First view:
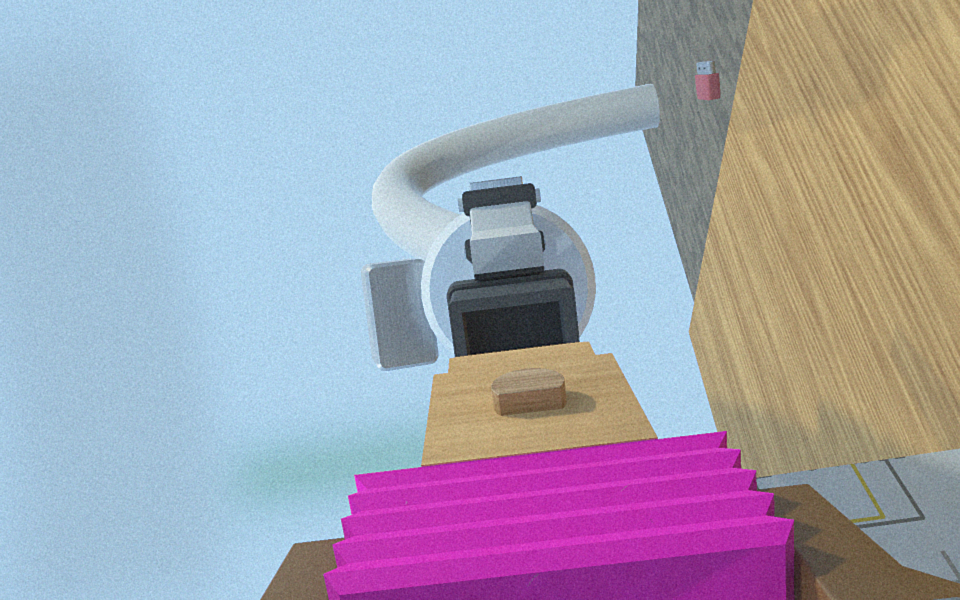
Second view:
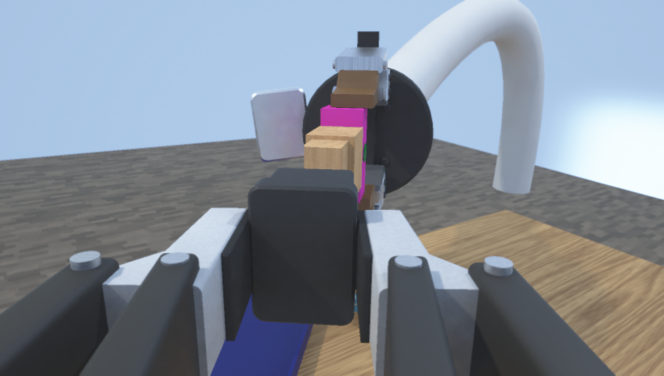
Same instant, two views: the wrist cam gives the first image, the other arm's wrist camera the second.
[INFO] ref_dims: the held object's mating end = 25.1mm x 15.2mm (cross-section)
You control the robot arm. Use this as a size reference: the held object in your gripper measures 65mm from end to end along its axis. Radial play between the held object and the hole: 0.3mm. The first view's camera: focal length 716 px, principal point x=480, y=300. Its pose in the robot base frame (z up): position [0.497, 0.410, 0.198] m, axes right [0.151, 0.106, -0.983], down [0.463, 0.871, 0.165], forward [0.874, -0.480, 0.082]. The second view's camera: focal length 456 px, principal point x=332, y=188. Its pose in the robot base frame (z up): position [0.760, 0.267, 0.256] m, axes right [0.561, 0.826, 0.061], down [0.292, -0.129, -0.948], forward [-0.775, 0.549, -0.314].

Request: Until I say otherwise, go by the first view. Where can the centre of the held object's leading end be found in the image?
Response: x=523, y=386
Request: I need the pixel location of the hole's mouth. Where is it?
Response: x=515, y=336
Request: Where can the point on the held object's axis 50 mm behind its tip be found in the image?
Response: x=552, y=556
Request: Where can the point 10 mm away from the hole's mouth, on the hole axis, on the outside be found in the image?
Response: x=517, y=346
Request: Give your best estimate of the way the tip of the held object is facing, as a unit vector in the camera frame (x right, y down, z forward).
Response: [-0.01, -0.28, 0.96]
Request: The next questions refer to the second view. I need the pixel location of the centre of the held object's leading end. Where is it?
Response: x=322, y=178
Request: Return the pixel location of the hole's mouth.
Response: x=314, y=223
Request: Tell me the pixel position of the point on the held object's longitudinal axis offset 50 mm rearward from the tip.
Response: x=342, y=154
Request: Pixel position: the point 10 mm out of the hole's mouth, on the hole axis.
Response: x=318, y=212
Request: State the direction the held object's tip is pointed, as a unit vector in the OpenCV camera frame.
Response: [-0.18, 0.26, -0.95]
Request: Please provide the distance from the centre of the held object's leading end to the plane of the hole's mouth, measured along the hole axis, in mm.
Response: 50.2 mm
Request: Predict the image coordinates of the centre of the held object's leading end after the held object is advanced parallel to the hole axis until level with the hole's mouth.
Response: x=304, y=222
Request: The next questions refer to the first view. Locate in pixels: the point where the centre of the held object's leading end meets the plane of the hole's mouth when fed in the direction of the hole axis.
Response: x=513, y=326
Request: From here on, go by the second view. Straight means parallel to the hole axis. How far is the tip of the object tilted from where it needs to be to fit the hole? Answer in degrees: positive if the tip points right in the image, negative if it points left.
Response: -6°
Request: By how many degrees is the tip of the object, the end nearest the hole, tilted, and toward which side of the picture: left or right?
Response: 6° to the left
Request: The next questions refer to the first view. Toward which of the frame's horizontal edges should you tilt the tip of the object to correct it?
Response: Toward the bottom edge
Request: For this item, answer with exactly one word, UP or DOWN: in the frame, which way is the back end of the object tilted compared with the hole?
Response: DOWN
